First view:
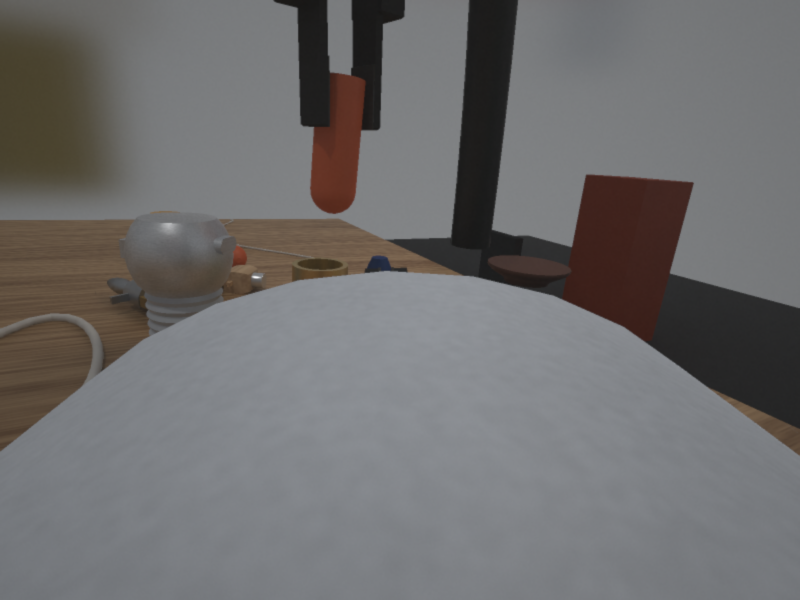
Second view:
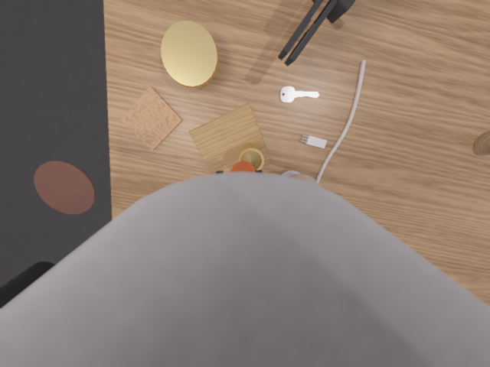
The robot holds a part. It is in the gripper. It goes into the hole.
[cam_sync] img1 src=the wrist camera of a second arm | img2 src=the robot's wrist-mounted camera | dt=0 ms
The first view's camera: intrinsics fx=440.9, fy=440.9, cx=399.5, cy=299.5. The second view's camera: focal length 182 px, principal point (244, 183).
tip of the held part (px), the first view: (331, 213)
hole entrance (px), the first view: (320, 264)
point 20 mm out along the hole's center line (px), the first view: (320, 227)
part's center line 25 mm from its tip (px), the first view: (335, 165)
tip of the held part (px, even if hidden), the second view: (244, 170)
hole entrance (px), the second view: (251, 161)
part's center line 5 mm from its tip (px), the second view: (243, 171)
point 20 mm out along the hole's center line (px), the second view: (252, 165)
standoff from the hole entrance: 26.6 mm
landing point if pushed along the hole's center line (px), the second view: (243, 164)
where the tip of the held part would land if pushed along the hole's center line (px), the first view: (330, 261)

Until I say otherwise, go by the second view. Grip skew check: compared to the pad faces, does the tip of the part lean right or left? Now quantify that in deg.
Hard to tell from this view: probably between 20° left and 23° right. I'd look again from closer, or from another side.

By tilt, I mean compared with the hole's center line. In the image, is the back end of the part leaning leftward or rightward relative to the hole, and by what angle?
Leftward, 4°

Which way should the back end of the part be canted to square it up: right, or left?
It should be canted right.

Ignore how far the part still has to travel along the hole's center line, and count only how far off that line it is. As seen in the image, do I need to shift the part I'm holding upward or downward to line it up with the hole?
upward

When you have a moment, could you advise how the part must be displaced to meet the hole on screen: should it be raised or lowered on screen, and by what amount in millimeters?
Raised, 3.7 mm
